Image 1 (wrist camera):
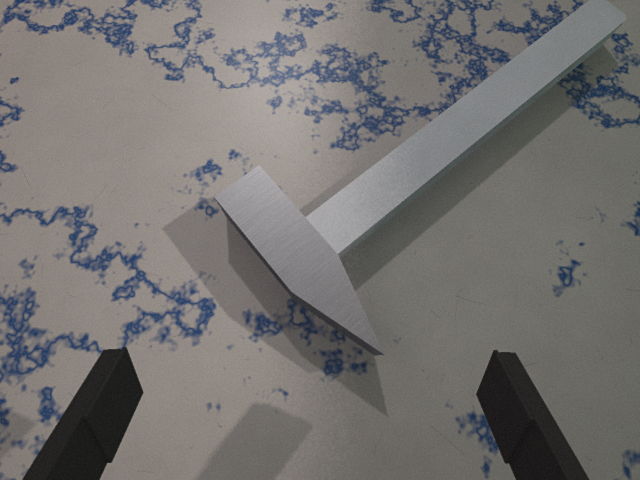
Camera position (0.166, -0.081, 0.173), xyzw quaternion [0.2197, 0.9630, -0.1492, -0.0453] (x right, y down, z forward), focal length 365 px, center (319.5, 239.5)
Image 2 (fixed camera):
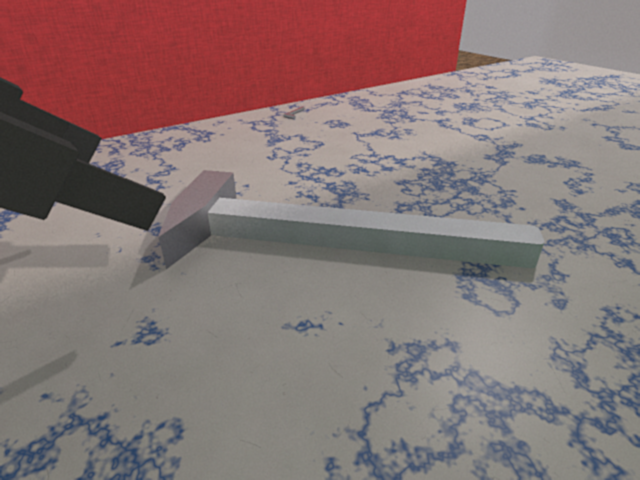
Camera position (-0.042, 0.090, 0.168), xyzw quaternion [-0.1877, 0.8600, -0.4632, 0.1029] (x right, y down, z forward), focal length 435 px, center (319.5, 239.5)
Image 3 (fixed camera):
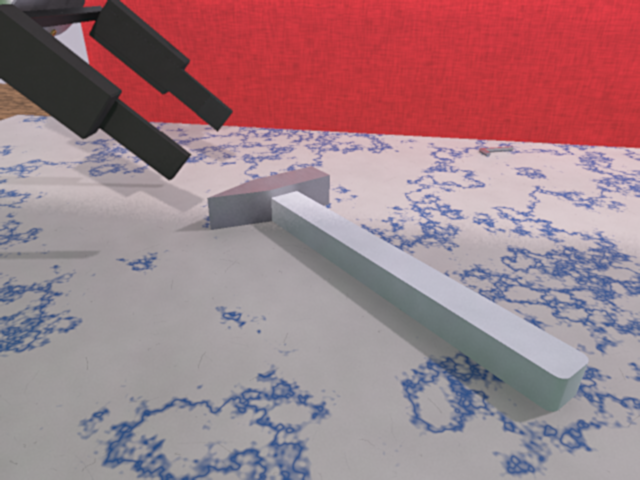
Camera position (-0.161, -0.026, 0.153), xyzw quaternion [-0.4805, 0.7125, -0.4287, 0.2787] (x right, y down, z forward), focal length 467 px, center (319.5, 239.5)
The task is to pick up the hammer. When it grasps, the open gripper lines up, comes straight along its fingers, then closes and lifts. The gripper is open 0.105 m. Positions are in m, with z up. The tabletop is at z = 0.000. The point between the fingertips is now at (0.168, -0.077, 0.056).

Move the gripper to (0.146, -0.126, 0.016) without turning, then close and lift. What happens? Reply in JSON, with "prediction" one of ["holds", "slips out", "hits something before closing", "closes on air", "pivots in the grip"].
{"prediction": "pivots in the grip"}
